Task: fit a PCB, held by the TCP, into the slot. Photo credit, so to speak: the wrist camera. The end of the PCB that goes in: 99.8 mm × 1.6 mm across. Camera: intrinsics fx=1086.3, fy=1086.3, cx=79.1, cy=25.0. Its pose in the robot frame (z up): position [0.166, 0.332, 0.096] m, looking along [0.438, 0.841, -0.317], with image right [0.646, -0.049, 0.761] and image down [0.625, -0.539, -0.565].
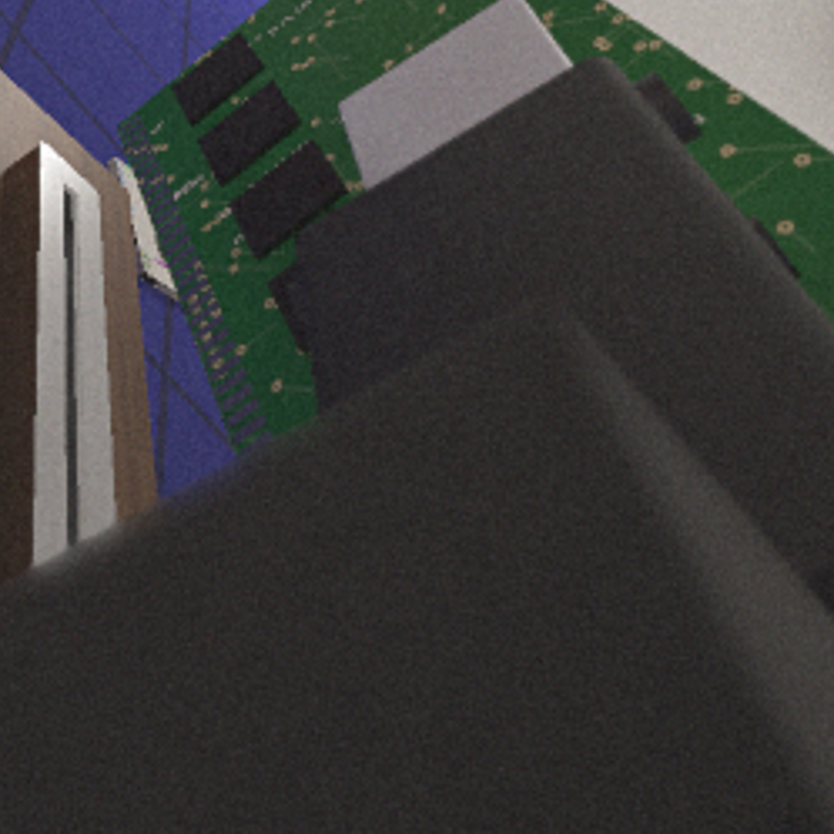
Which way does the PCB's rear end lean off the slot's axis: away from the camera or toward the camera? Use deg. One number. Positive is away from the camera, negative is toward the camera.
+7
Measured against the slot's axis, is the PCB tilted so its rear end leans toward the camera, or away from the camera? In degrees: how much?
away, 7°
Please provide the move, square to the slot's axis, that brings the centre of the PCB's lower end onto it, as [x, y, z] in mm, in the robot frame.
[-0.5, -6.1, 0.0]
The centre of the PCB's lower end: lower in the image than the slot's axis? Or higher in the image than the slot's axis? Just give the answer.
higher
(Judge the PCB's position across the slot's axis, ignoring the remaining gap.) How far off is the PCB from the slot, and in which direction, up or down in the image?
4.3 mm up
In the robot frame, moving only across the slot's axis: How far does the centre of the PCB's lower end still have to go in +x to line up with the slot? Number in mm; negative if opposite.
-0.5
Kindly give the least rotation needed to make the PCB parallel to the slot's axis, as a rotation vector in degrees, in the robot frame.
[10, -1, 0]
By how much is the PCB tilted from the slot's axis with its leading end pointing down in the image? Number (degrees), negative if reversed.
+7
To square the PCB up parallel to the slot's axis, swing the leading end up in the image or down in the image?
up
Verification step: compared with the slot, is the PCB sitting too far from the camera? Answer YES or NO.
YES
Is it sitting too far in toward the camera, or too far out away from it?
Too far out away from it
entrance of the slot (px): [76, 517]
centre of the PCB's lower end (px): [212, 386]
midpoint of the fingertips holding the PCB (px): [483, 123]
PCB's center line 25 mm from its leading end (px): [417, 230]
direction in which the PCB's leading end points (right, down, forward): [-0.75, 0.64, 0.17]
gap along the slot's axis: 17.5 mm
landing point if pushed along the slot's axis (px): [76, 464]
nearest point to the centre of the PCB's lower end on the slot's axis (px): [219, 437]
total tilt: 10°
